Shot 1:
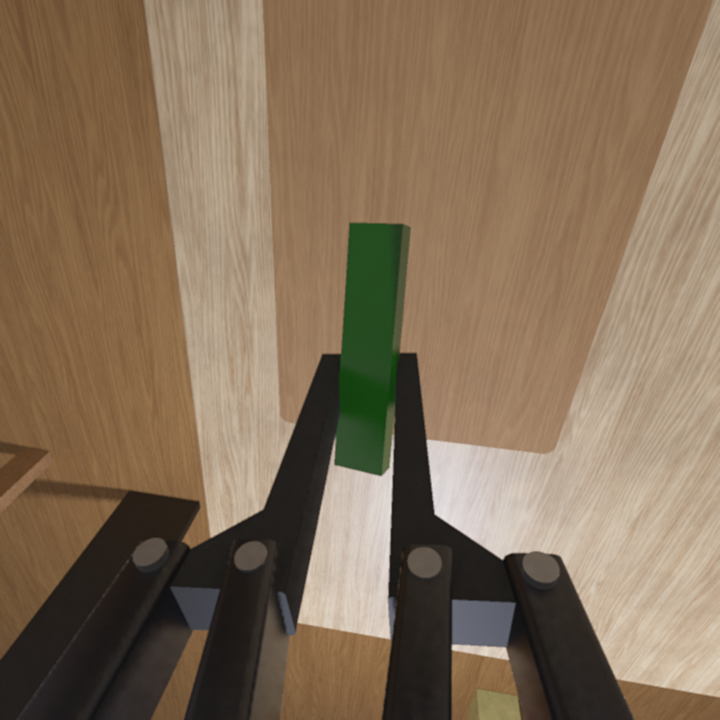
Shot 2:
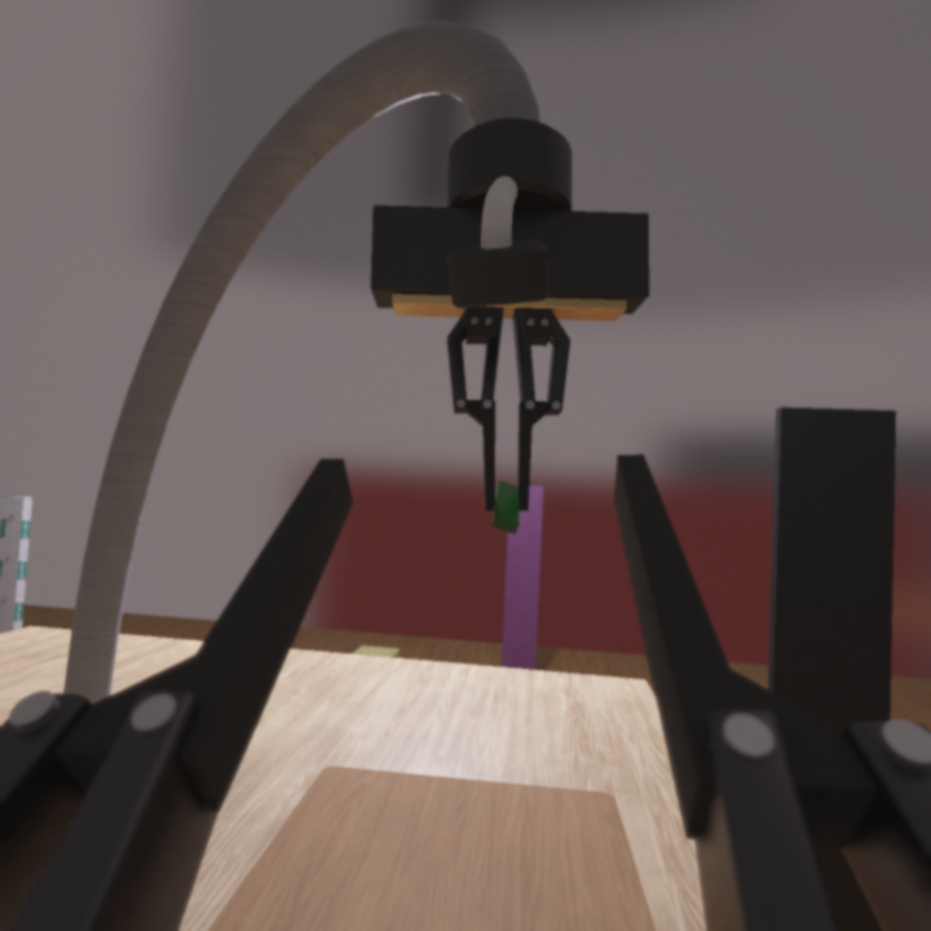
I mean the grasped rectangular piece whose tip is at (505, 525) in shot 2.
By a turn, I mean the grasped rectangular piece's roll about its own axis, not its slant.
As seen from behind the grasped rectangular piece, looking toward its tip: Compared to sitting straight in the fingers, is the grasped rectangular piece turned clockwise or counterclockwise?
counterclockwise
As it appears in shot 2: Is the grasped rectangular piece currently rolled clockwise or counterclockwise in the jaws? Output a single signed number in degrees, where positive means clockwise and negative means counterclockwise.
16
